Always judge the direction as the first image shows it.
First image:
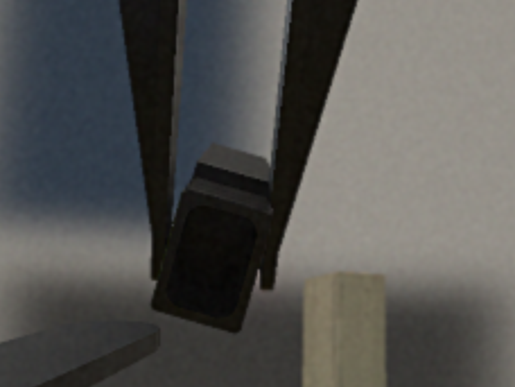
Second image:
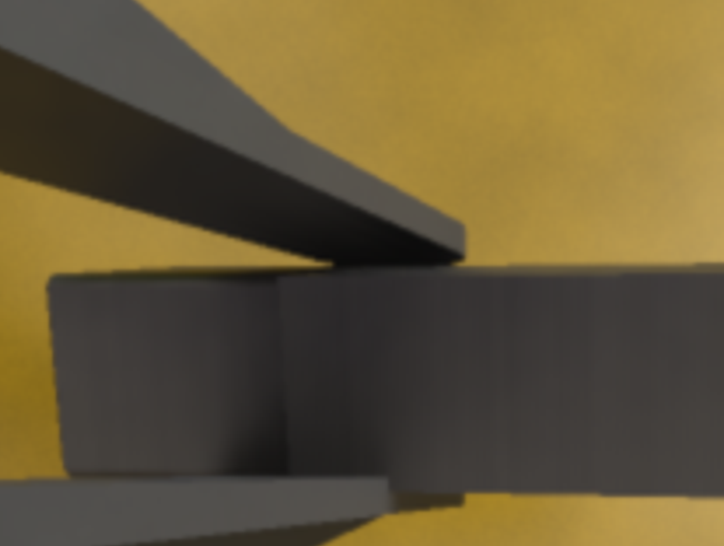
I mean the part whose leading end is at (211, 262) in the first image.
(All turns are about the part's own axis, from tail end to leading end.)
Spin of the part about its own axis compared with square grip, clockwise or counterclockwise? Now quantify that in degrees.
clockwise, 11°
